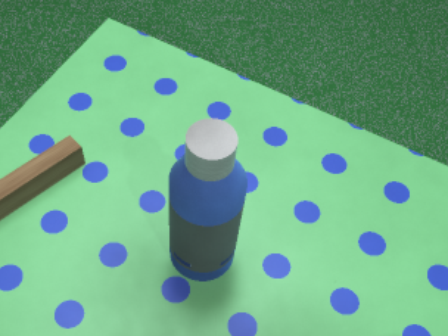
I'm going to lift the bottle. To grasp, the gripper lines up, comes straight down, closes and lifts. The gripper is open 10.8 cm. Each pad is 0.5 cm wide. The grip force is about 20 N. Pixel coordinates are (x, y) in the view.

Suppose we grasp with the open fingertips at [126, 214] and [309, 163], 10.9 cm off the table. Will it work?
No
